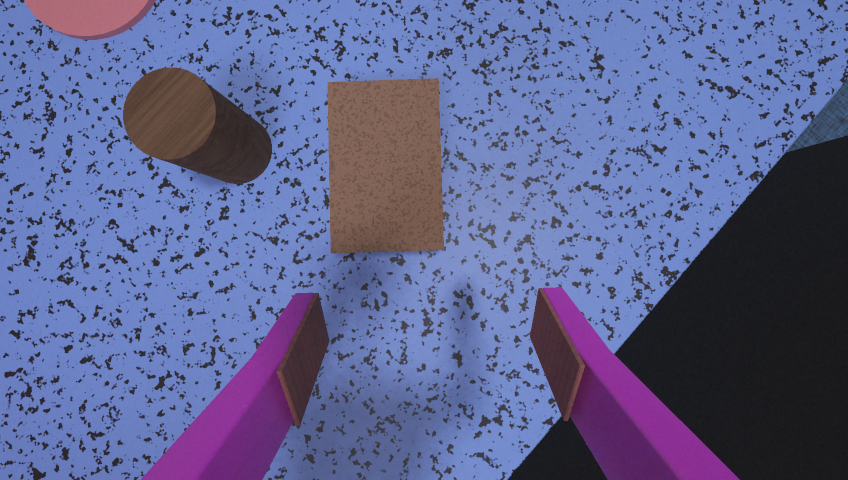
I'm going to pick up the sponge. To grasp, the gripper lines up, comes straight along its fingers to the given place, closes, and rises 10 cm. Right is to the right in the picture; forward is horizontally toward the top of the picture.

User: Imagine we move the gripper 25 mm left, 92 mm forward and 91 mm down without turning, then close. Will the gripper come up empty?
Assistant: No

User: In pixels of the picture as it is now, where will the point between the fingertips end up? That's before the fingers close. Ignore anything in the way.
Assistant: (390, 147)
